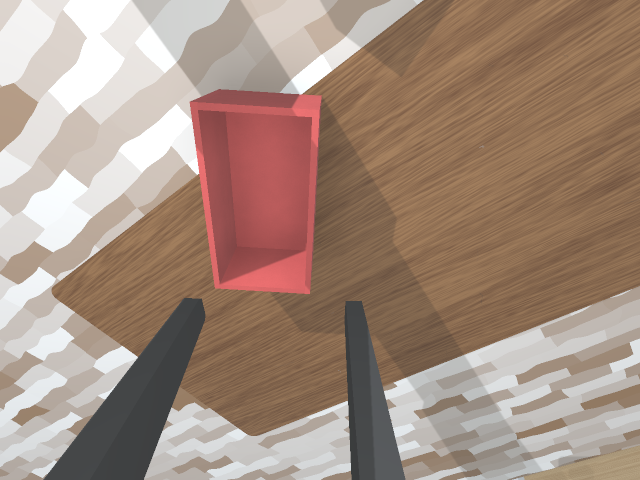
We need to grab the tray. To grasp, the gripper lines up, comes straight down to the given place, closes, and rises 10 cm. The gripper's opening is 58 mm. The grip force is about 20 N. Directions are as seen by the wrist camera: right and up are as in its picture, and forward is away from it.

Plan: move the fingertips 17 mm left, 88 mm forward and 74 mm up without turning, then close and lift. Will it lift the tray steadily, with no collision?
No
